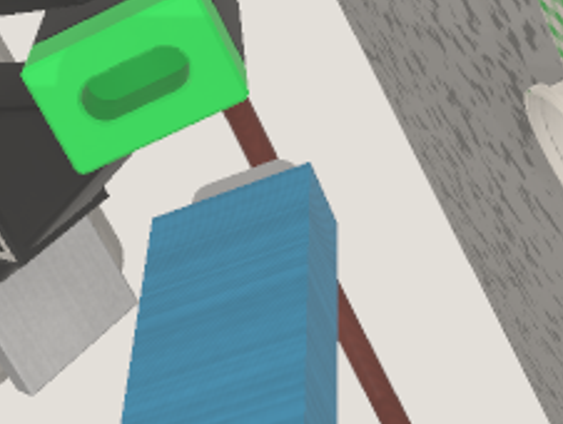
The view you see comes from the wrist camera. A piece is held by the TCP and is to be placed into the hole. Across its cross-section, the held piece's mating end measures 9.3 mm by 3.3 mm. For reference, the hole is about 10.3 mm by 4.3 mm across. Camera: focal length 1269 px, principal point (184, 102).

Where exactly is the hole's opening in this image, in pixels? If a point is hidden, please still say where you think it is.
(135, 85)
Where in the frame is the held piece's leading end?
(246, 188)
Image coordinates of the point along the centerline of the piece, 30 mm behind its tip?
(229, 417)
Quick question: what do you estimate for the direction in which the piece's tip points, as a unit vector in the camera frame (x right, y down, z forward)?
[0.08, -0.39, 0.92]
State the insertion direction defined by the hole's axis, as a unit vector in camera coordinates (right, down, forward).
[0.01, -0.36, 0.93]
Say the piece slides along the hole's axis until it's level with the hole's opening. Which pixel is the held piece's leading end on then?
(241, 132)
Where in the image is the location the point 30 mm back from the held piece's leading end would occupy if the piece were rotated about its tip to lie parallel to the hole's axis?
(265, 404)
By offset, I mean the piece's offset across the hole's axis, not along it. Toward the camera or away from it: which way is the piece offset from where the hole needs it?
Away
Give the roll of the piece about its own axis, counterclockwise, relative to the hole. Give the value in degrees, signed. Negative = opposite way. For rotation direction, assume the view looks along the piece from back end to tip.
-3
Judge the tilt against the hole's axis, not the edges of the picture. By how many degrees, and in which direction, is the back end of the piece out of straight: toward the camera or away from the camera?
2°, away from the camera
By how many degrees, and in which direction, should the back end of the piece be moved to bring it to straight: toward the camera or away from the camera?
2°, toward the camera
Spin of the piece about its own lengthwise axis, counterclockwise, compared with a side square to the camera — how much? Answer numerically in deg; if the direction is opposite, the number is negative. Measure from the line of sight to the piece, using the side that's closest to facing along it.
27
